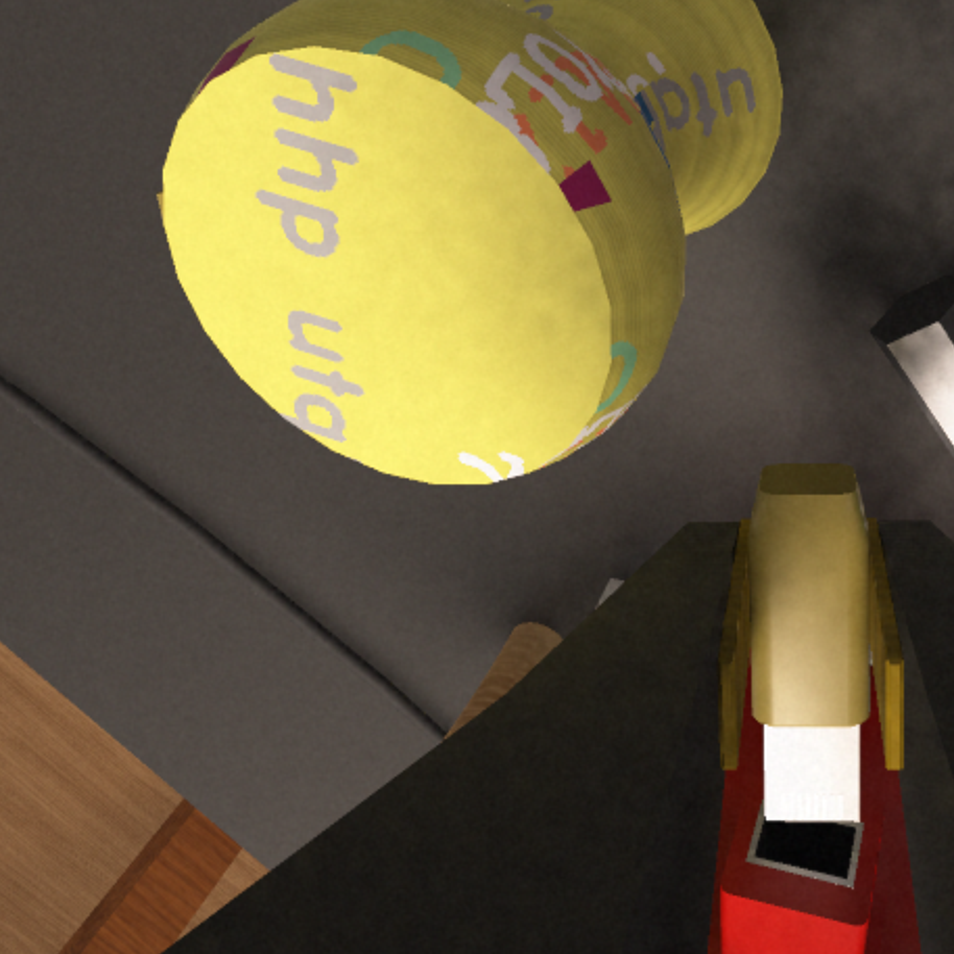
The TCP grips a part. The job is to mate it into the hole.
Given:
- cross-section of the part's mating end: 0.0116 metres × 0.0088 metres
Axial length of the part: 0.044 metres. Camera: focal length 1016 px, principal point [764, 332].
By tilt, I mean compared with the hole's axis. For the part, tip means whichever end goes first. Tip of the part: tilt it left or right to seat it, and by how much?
Left by 4°

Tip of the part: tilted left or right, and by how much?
Right by 4°

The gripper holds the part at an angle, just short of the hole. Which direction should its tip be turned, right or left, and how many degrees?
Left, 4 degrees

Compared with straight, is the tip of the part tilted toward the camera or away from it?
The tip is tilted 20° toward the camera.

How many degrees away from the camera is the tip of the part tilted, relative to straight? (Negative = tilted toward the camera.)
-20°

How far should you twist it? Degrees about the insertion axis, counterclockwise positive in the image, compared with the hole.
-11

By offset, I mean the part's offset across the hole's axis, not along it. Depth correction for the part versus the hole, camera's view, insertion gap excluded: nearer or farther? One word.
farther

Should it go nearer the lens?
No

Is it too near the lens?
Yes
